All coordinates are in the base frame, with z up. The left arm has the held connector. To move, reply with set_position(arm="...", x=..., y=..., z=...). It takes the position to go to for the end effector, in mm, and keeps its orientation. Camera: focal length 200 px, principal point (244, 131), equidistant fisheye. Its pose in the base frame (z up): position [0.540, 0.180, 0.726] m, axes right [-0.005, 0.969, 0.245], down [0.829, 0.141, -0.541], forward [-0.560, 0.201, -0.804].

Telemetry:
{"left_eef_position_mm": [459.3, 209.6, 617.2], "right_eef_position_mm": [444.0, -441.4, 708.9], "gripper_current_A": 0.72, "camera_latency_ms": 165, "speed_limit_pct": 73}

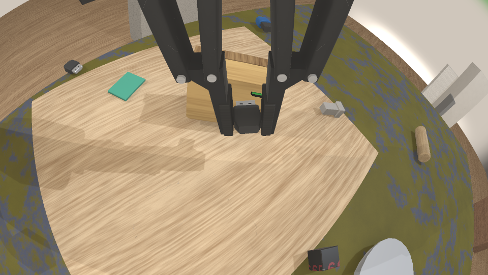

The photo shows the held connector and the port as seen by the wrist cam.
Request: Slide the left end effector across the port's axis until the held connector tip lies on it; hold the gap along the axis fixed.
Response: set_position(arm="left", x=459.3, y=221.1, z=616.9)
